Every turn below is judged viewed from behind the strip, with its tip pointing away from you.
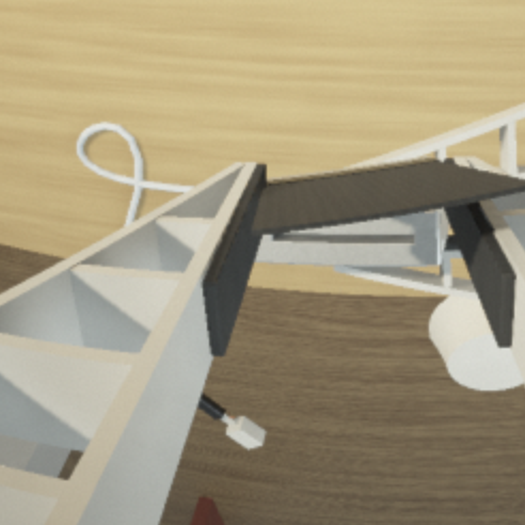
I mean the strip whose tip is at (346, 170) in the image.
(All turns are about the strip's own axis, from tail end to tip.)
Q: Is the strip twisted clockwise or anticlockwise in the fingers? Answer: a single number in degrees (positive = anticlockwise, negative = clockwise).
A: 6
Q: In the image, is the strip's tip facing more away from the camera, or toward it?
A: away
